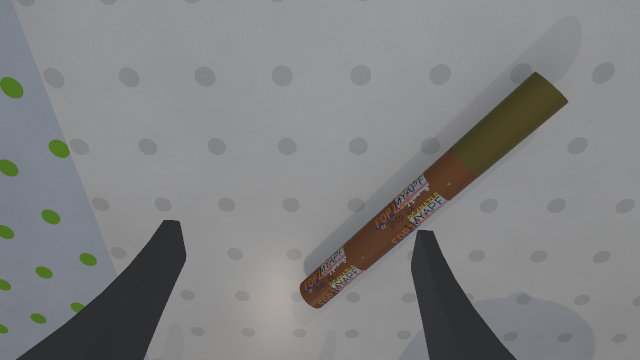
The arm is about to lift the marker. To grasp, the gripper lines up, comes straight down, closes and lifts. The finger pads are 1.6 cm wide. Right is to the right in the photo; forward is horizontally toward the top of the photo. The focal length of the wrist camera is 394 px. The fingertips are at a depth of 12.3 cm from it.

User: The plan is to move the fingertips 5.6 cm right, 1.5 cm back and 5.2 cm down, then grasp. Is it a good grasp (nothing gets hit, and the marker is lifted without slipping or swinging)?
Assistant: Yes

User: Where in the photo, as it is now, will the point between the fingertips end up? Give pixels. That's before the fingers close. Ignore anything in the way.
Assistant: (436, 195)
